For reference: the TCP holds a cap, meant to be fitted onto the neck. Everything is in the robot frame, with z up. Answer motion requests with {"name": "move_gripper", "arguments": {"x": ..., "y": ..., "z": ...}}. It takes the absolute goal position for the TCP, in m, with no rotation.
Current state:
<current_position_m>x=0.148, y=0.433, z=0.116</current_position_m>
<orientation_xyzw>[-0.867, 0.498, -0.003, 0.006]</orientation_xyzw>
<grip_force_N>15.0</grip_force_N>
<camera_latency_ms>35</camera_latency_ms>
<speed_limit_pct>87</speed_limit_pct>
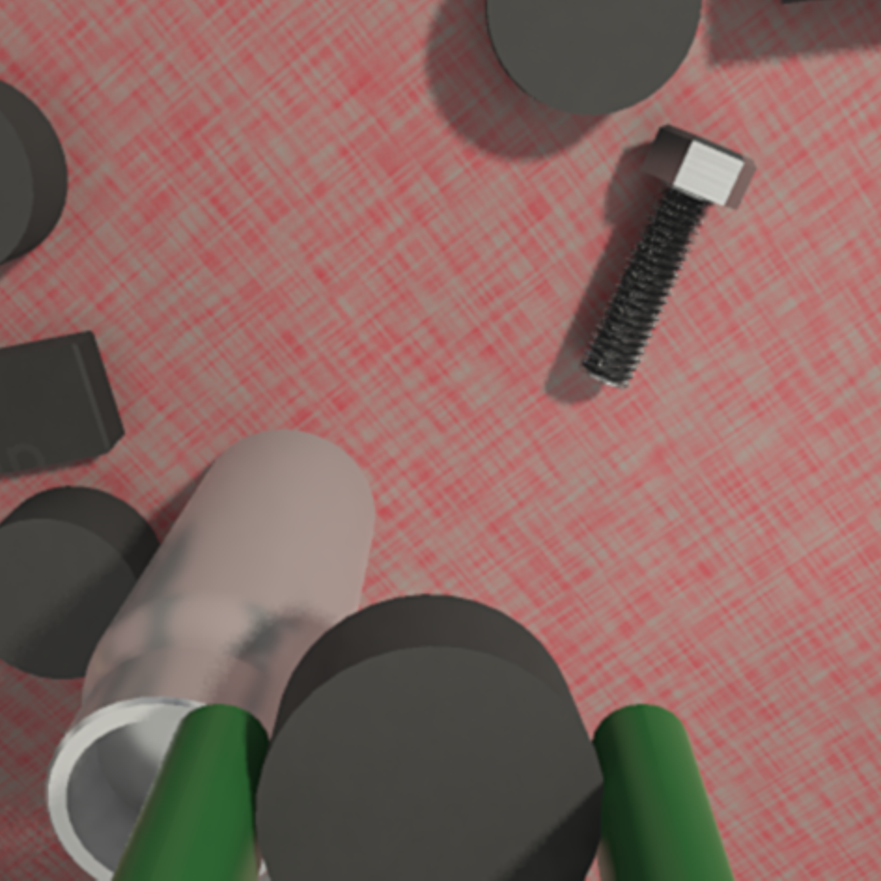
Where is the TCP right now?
x=0.148, y=0.433, z=0.116
